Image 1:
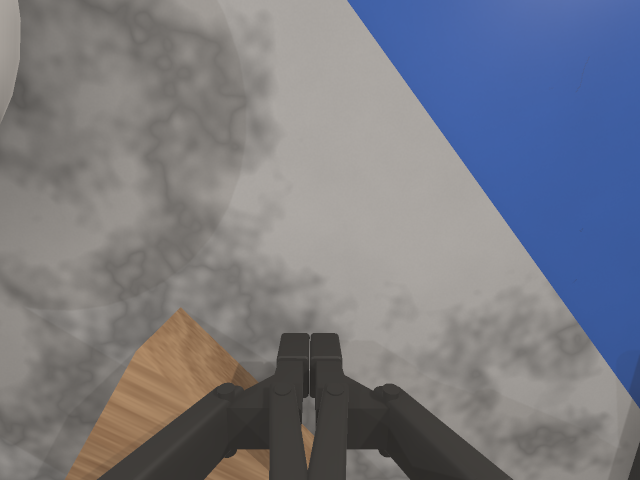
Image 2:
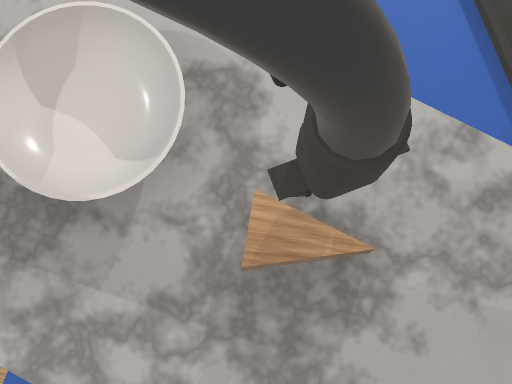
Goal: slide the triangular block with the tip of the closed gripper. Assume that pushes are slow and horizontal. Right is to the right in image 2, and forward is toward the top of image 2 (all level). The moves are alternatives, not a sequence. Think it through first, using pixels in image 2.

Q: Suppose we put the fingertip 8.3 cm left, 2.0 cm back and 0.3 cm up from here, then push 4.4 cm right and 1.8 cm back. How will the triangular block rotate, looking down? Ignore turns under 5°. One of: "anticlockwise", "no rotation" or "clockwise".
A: Center of mass: (289, 237)
Path: (215, 207) to (275, 232)
The line of the push goes through the center of mass.
That leaves almost no lever to turn it.
Answer: no rotation

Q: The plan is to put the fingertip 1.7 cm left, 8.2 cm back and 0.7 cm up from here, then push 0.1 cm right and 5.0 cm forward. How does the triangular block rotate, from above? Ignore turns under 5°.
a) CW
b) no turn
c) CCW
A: Center of mass: (289, 237)
Path: (307, 293) to (307, 223)
Looking along the push, its line passes 1.3 cm right of the center of mass.
Pushing on the right turns it counterclockwise.
Answer: c

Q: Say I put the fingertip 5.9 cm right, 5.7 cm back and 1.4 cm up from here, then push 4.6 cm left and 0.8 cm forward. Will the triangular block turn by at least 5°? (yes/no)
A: Center of mass: (289, 237)
Path: (415, 257) to (349, 246)
The line of the push goes through the center of mass.
That leaves almost no lever to turn it.
Answer: no
